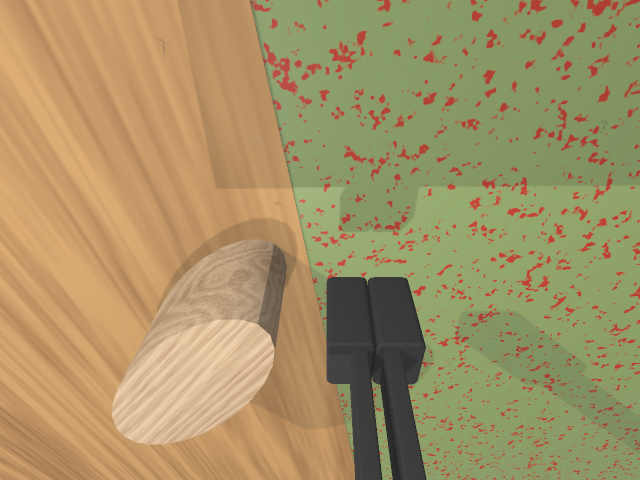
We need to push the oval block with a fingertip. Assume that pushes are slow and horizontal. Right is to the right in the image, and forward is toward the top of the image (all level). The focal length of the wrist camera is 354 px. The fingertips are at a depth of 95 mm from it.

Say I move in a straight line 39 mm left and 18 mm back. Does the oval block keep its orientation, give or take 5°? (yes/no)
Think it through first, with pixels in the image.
The push goes from (365, 296) to (230, 337).
In the image, it goes mostly left.
The center of mass is at (202, 346). Projected to the push's height, it's at (191, 377).
The push's line passes above the center of mass.
Pushing left, above the center of mass, turns it counterclockwise.
Answer: no
